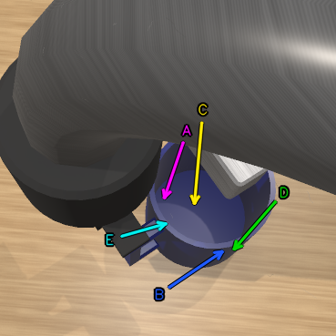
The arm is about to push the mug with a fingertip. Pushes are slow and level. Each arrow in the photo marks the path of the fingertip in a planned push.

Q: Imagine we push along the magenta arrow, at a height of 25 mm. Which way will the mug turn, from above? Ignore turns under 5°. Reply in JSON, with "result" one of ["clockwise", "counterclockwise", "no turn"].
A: {"result": "counterclockwise"}

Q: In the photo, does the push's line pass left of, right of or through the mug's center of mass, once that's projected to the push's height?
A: Left of it

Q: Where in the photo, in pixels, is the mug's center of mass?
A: (196, 209)

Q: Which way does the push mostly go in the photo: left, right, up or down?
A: down
